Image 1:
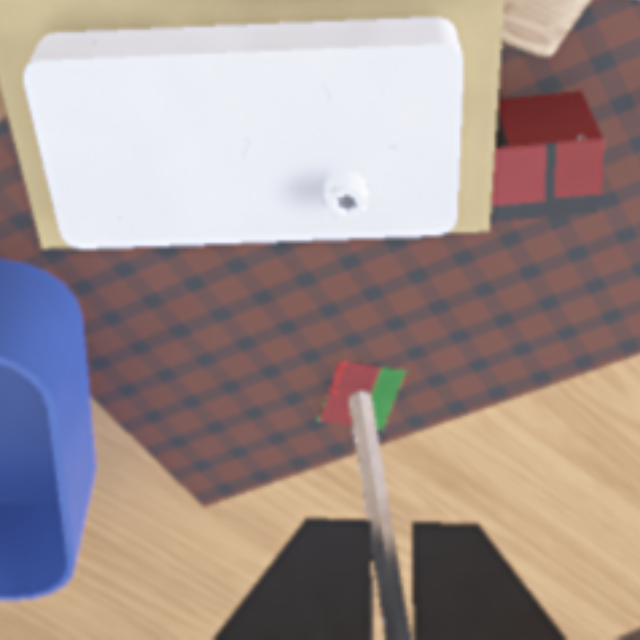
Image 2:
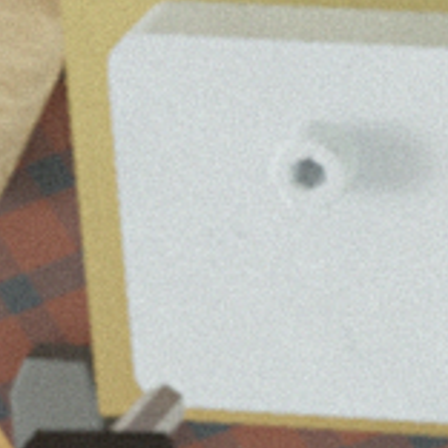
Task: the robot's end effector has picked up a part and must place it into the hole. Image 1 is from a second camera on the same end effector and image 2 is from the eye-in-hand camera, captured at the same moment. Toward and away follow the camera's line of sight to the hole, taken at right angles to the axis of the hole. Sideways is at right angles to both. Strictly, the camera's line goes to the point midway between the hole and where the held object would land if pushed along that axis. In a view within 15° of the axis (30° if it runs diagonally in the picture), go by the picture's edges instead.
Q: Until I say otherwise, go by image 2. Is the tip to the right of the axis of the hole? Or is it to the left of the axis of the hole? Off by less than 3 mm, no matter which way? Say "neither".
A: neither
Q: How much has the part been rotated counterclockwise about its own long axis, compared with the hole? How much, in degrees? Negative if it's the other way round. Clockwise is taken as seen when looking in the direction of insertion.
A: 0
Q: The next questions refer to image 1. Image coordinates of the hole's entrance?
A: (345, 203)
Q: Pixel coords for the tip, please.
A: (359, 397)
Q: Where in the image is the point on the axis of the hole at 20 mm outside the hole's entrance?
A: (350, 297)
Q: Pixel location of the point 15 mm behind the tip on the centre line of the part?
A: (378, 514)
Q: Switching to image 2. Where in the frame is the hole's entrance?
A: (309, 175)
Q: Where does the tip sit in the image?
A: (166, 401)
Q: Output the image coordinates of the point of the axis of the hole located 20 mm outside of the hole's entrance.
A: (243, 291)
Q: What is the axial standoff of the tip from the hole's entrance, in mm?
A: 36.2
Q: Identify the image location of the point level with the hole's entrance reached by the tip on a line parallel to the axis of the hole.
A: (303, 166)
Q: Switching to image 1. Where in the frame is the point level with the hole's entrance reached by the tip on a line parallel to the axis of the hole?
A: (348, 207)
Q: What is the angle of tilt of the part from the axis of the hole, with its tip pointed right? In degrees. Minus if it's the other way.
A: -5
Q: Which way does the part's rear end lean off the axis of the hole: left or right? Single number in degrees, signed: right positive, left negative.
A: +5
